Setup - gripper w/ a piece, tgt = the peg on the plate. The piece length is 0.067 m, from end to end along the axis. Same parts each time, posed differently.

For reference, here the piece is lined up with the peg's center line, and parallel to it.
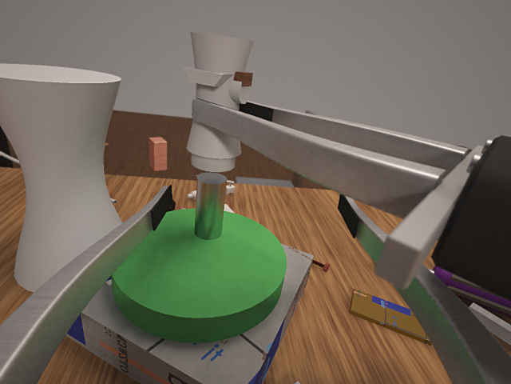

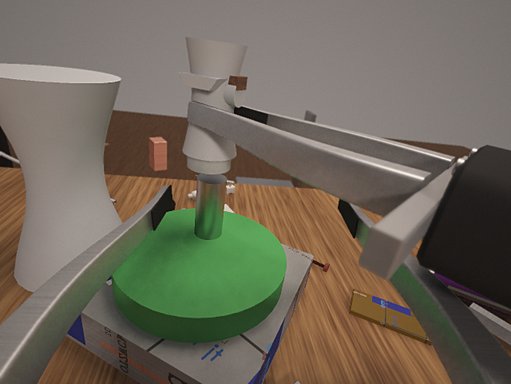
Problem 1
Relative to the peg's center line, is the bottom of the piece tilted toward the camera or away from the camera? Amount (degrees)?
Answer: 0 degrees

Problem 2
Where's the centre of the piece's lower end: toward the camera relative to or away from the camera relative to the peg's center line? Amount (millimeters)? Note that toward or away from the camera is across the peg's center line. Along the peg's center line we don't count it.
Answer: Away, 1.8 mm

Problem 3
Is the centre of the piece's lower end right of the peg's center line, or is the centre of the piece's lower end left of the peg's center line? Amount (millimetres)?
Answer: Left, 2.4 mm

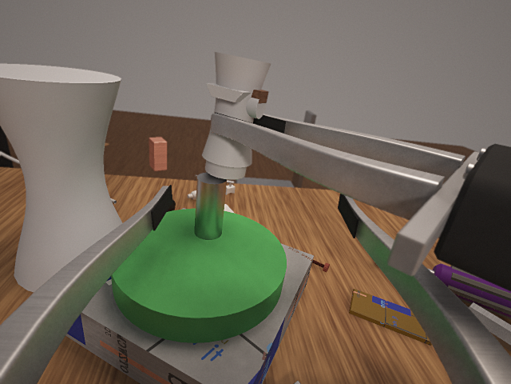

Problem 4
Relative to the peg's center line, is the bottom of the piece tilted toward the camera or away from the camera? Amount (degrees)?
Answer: Toward, 1 degree

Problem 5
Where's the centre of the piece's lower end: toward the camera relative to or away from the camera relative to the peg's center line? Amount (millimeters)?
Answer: Away, 9.6 mm

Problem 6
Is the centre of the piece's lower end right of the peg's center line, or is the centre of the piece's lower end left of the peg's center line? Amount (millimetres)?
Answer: Right, 7.7 mm

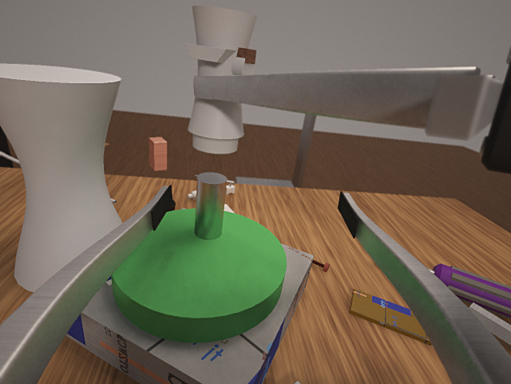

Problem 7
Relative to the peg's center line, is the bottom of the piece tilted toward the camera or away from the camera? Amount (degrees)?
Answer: 0 degrees

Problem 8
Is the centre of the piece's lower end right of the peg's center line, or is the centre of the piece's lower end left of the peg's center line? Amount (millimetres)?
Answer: Right, 0.4 mm

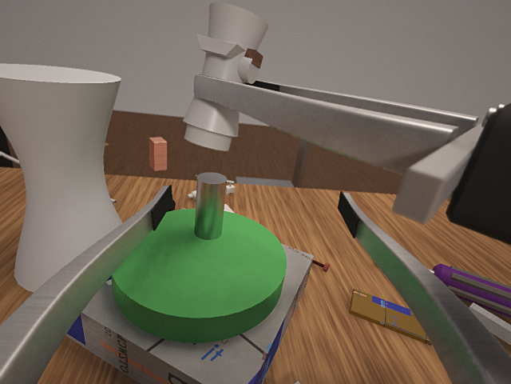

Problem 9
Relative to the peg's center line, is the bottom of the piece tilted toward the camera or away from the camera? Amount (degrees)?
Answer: Toward, 9 degrees

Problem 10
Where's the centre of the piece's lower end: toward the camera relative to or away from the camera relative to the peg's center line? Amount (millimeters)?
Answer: Toward, 1.6 mm

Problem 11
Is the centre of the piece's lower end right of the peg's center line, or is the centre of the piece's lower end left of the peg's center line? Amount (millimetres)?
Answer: Left, 4.4 mm

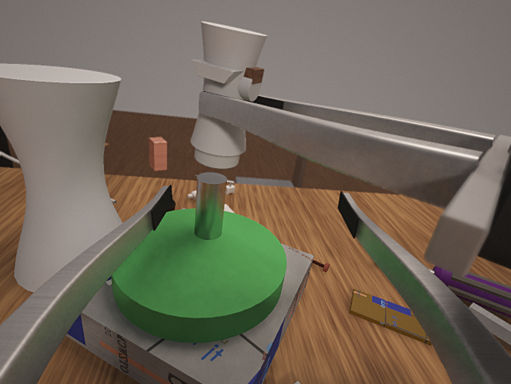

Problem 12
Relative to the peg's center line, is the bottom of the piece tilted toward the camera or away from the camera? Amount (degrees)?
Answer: Away, 5 degrees

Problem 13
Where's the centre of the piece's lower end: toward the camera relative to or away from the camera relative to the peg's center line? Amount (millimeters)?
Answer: Toward, 2.1 mm

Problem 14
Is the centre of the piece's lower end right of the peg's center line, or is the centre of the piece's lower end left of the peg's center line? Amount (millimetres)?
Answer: Right, 1.9 mm

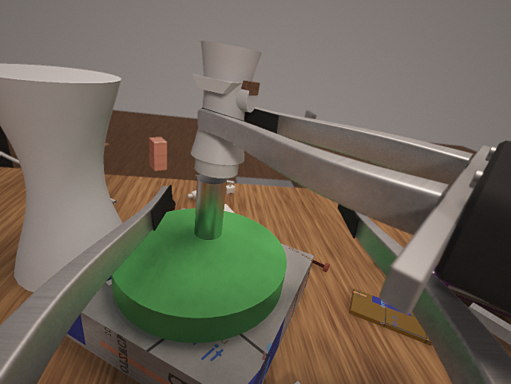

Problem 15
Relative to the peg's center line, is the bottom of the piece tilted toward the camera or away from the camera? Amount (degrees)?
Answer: Toward, 2 degrees

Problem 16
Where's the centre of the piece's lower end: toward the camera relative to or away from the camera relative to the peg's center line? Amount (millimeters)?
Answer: Toward, 0.5 mm

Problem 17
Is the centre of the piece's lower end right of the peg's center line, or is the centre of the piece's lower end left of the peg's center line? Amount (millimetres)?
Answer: Right, 2.1 mm

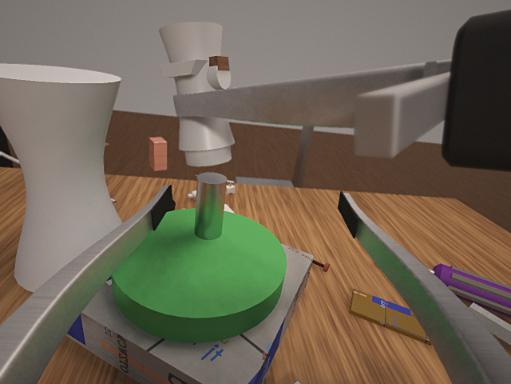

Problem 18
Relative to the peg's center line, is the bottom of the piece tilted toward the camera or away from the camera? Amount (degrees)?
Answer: Toward, 7 degrees

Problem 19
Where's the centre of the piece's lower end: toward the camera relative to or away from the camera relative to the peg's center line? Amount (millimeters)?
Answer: Toward, 4.5 mm

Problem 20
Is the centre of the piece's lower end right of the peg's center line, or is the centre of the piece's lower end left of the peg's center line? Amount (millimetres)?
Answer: Left, 2.3 mm
